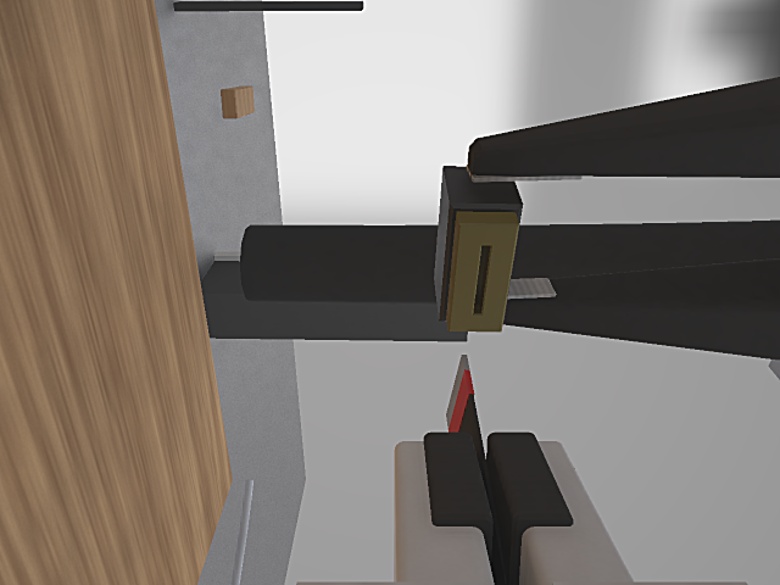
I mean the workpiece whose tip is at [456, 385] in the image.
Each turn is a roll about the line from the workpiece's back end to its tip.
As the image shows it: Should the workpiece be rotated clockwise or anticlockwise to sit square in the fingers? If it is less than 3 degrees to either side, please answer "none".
anticlockwise
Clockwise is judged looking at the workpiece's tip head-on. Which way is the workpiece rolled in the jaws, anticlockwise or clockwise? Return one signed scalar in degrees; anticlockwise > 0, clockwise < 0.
7
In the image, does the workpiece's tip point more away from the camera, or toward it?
away
